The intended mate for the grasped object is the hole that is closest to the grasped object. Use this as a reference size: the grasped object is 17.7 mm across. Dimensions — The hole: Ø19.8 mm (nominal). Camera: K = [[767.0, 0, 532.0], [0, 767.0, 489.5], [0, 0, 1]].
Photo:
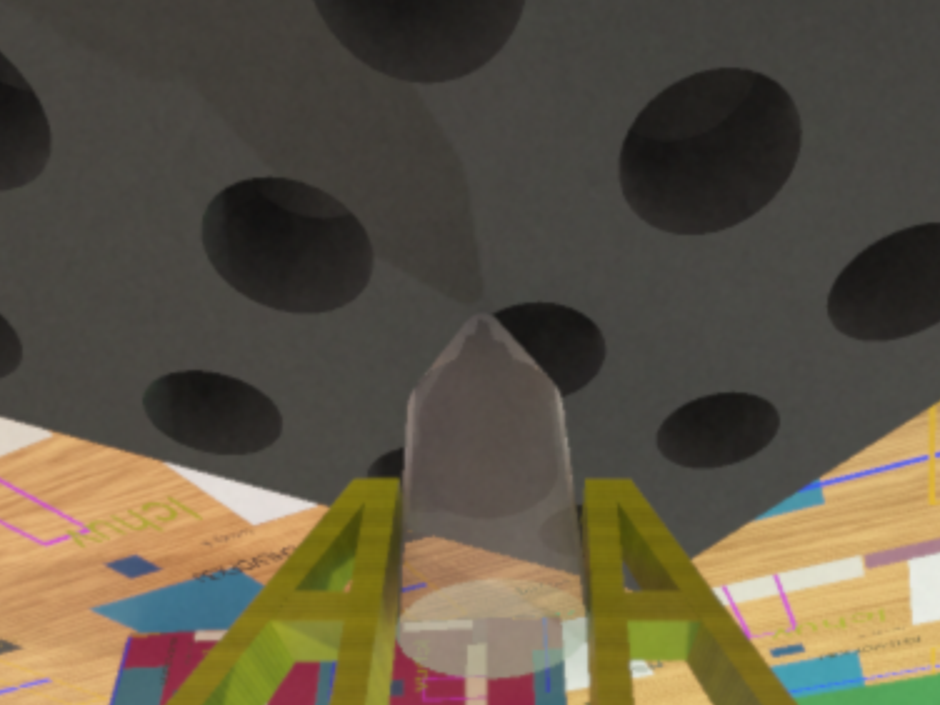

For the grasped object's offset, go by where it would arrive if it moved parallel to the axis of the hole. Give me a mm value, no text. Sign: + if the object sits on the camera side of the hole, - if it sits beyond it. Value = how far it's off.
9

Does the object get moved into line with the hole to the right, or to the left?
right

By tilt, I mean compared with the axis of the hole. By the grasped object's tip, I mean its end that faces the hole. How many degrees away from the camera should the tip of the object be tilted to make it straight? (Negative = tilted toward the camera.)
-6°

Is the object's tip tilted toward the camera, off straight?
No.

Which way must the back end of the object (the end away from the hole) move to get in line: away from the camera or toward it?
Away from the camera
